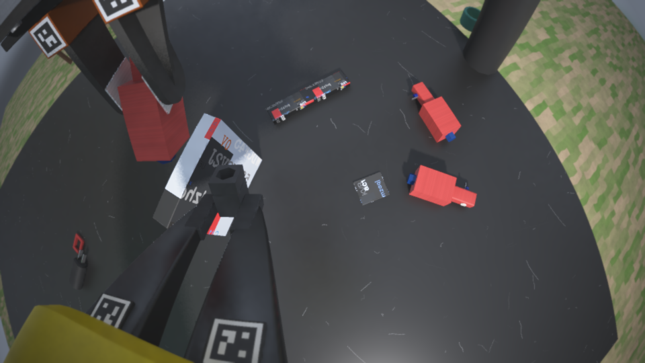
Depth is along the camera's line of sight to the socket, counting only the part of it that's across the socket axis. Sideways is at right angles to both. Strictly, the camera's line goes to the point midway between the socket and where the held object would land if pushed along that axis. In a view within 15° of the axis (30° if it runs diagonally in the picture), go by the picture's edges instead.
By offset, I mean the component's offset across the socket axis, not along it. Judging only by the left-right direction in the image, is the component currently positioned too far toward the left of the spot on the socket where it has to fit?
Yes

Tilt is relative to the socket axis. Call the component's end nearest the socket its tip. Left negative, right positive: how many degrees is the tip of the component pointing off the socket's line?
-4°

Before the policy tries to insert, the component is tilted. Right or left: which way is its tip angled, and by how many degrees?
Left, 4 degrees

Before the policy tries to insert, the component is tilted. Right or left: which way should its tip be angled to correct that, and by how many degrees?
Right, 4 degrees
